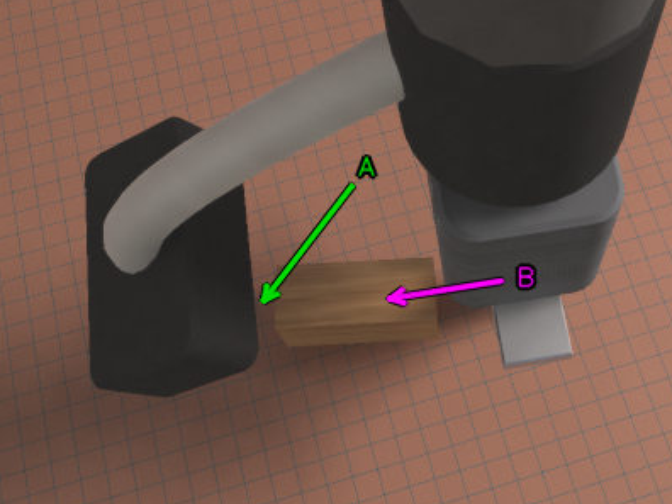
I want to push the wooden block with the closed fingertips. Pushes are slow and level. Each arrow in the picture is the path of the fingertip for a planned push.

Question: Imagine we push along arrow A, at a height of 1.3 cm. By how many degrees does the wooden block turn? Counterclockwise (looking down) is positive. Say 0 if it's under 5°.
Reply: 27
